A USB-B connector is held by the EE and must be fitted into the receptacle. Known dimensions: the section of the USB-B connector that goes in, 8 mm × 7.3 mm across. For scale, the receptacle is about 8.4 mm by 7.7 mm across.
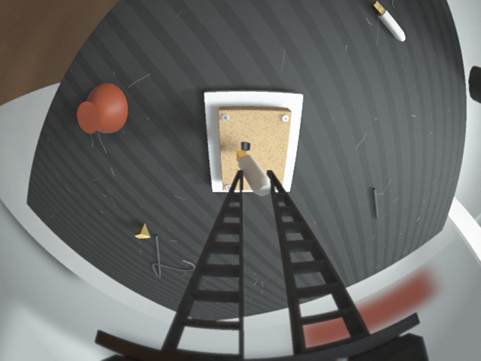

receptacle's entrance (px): (245, 146)
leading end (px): (240, 154)
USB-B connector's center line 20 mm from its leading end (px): (249, 167)
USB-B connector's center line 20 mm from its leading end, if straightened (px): (240, 167)
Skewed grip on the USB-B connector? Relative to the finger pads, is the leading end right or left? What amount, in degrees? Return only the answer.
17° left
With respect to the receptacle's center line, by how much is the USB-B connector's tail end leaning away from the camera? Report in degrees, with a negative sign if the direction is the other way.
1
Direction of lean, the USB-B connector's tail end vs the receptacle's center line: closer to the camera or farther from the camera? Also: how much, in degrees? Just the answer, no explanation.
1° farther
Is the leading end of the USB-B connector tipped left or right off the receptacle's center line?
left
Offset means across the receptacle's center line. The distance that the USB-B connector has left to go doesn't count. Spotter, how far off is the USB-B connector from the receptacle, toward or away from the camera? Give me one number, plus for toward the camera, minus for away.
-3 mm
